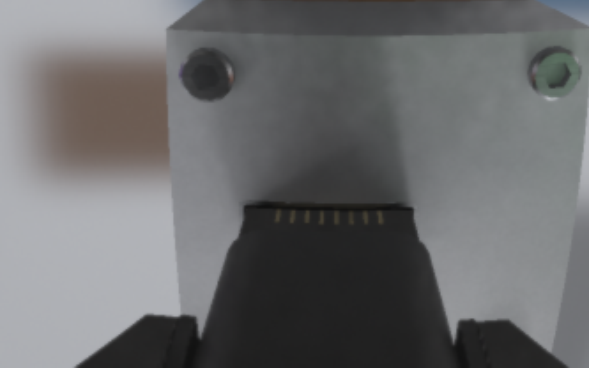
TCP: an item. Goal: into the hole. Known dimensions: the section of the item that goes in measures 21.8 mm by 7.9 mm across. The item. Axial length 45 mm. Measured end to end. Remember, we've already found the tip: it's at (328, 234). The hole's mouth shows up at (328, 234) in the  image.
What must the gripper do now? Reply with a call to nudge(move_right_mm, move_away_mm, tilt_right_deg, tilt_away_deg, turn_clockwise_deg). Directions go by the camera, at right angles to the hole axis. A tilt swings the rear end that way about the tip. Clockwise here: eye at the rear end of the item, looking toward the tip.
nudge(-0.1, 0.0, 0, 0, 0)
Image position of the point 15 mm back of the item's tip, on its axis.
(327, 296)
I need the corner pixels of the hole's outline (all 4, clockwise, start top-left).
(243, 203), (414, 206), (411, 259), (244, 256)
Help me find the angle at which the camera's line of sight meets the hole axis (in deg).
30.0
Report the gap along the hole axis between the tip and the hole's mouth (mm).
0.2
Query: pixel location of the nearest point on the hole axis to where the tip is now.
(328, 234)
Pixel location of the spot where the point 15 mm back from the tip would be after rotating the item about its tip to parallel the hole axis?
(327, 296)
